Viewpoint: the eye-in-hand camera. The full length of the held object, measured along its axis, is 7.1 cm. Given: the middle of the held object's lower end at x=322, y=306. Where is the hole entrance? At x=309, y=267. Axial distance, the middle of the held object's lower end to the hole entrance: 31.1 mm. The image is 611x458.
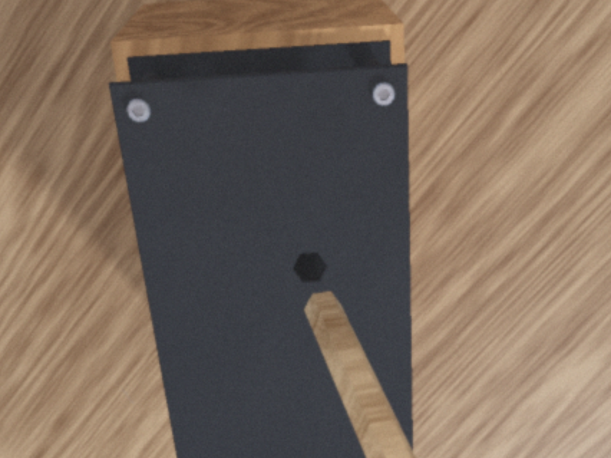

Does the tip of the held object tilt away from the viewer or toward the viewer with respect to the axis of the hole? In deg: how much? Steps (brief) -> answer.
If it were straight, the held object would be seen about 25° from end-on
It's seen about 32° from end-on
Its tail end leans 32 - 25 = 7° away from the viewer, so its tip points toward the viewer
So: toward, 7°
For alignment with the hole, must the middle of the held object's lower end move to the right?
no
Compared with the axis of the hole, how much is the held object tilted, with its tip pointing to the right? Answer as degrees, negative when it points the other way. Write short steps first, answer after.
Tip at x=322, y=306
50 mm back along its center line: x=390, y=456
If it were straight, that would be at x=340, y=438
The difference has a component of 47.8 px to the right
At about 6.22 px/mm, that's 47.8 / 6.22 = 7.7 mm
Its tail end leans asin(7.7 / 50) = 9° that way, so its tip points to the left
So: -9
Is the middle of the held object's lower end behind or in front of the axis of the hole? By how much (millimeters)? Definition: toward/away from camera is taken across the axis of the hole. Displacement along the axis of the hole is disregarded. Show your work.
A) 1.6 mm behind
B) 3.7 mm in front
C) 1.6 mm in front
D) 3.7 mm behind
Tip at x=322, y=306, hole at x=309, y=267
Gap along the axis ≈ 31.1 mm
Pushed straight in, it lands at x=314, y=251
Its miss has a component of 14.9 px toward the viewer
Scale that way ≈ 4.0 px/mm
Offset = 14.9 / 4.0 = 3.7 mm
So: B
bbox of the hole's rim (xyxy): [293, 253, 325, 281]
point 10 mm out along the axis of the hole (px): x=311, y=284
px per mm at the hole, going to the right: 4.2
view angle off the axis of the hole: 22°
